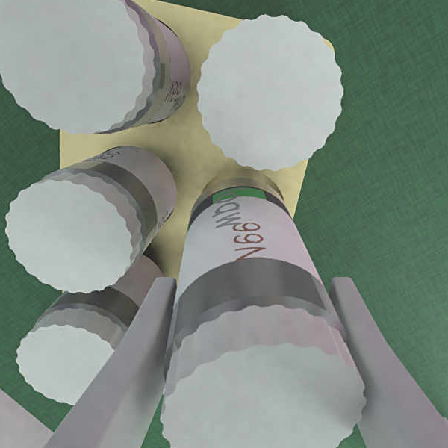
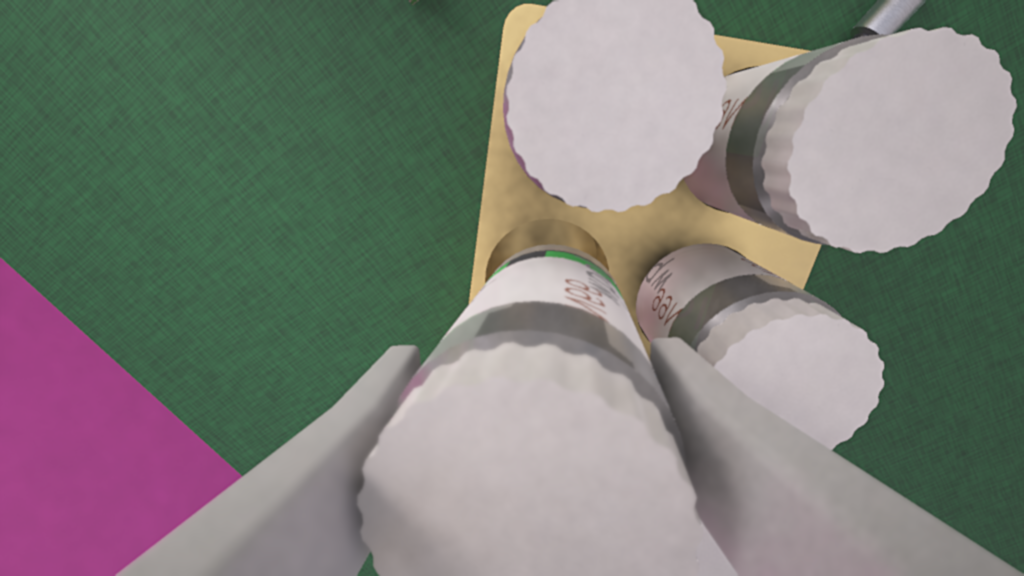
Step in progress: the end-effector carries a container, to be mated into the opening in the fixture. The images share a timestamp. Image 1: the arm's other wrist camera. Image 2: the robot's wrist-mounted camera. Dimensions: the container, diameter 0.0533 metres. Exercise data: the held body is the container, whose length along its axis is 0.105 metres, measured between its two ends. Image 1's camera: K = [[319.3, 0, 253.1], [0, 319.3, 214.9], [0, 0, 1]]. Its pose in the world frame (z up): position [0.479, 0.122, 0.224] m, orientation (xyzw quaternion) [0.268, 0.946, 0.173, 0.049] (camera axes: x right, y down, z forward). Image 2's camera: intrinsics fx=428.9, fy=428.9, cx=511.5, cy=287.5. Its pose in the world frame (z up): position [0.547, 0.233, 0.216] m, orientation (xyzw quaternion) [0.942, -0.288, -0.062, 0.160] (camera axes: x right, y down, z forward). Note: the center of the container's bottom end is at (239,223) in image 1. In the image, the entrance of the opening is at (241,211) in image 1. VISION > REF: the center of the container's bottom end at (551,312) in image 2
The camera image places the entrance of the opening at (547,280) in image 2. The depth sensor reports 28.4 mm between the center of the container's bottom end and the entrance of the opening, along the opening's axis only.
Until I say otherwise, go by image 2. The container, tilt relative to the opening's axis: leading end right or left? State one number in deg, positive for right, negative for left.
5

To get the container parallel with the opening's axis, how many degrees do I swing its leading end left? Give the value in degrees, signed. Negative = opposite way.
5

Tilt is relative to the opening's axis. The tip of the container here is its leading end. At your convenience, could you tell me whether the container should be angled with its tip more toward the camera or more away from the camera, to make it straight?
Toward

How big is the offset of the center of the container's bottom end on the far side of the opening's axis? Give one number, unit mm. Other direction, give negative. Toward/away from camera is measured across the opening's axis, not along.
3

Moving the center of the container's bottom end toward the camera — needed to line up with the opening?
yes
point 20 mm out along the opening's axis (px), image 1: (240,223)
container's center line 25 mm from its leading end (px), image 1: (242,247)
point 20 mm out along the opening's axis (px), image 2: (549,296)
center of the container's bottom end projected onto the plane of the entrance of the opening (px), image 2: (547,287)
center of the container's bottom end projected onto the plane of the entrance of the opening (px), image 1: (241,206)

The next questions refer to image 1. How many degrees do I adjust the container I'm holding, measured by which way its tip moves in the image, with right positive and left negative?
6°
